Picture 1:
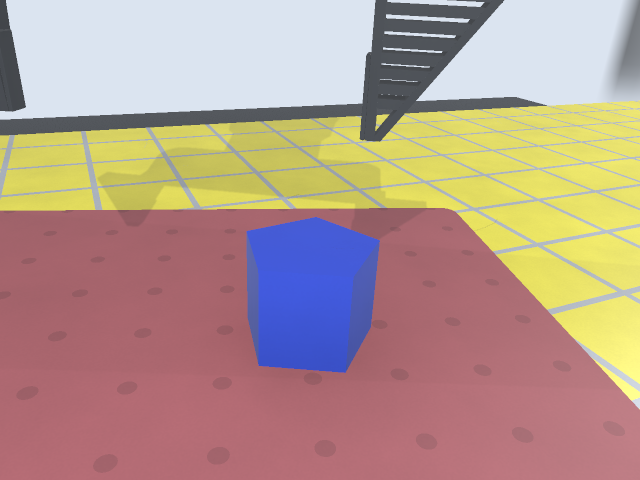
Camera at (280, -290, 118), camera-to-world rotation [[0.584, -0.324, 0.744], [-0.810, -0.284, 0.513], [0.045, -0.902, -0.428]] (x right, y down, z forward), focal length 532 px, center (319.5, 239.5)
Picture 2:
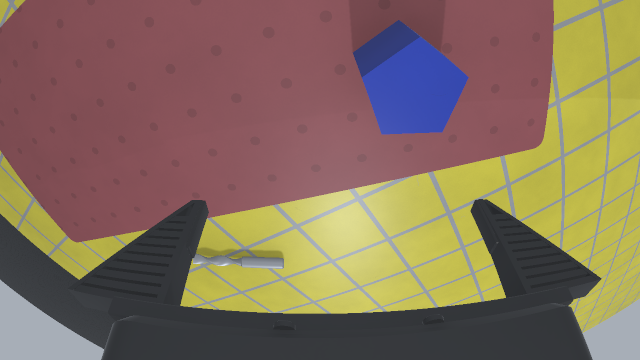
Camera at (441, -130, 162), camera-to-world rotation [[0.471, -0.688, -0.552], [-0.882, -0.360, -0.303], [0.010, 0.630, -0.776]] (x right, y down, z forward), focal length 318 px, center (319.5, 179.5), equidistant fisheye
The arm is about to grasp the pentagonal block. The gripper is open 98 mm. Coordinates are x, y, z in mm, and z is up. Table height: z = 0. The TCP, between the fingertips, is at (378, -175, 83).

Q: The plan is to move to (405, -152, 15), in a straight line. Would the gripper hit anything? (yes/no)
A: yes
